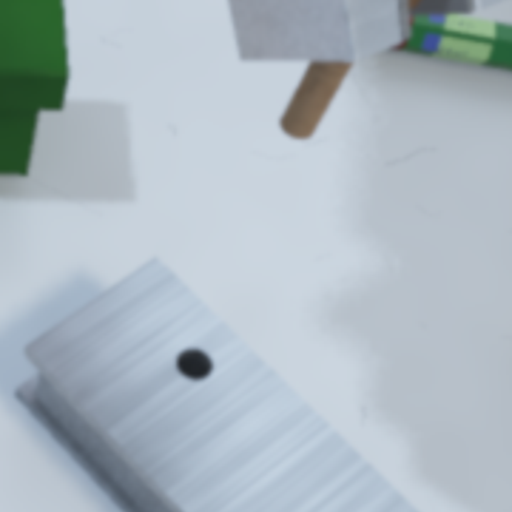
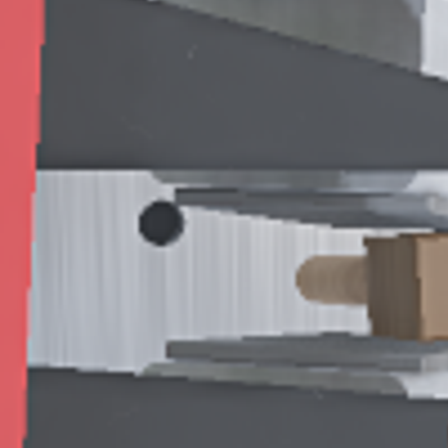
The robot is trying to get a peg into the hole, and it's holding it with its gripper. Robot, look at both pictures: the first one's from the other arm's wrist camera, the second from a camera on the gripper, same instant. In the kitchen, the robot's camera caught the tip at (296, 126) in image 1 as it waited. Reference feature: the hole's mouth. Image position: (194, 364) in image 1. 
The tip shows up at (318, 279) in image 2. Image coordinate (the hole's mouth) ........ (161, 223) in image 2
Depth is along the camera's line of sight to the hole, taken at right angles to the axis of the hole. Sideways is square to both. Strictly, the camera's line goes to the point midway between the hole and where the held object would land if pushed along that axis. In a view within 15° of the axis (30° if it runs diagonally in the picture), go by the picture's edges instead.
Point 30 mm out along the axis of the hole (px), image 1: (230, 279)
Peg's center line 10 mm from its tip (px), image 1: (322, 79)
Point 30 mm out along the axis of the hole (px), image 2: (218, 246)
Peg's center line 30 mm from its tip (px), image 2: (427, 283)
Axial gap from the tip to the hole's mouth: 71.0 mm
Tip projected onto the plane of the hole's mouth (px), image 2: (158, 216)
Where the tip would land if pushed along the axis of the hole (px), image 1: (196, 359)
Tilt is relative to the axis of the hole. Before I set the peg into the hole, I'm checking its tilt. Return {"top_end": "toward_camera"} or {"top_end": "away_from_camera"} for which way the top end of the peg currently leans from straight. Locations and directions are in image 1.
{"top_end": "away_from_camera"}
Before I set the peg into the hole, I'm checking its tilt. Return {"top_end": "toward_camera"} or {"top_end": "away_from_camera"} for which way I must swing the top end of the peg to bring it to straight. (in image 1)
{"top_end": "toward_camera"}
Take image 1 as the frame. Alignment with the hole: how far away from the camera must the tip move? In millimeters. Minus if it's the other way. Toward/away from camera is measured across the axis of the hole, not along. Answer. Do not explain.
-1.2
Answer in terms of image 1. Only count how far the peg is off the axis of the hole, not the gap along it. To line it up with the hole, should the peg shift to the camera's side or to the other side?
the camera's side
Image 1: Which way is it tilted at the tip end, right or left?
left
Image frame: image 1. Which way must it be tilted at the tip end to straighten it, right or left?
right
